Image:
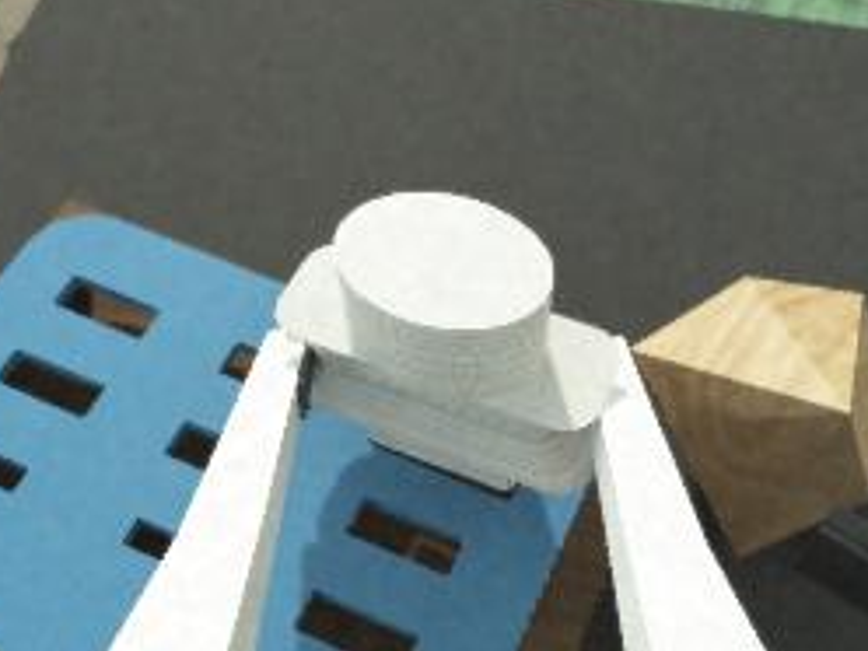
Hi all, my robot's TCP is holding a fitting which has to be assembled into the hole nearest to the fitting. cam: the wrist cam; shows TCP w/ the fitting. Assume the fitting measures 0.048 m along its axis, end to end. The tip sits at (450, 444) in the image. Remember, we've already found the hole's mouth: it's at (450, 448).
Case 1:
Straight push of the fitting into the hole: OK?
No. Tilt the fitting's top 3 deg to the right and 3 deg nearer to the camera, pivoting on its tip. Then guide it straight in.
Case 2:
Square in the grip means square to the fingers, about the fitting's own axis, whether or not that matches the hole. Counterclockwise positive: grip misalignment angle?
-24°
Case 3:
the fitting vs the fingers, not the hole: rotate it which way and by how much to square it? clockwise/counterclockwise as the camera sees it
counterclockwise, 24°
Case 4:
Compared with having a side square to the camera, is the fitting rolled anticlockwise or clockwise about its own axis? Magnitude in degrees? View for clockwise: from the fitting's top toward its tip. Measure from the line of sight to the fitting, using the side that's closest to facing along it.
Clockwise, 26 deg
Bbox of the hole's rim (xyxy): [367, 396, 533, 502]
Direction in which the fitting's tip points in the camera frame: [0.02, 0.53, 0.84]
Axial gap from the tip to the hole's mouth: 1.1 mm
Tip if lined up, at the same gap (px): (450, 445)
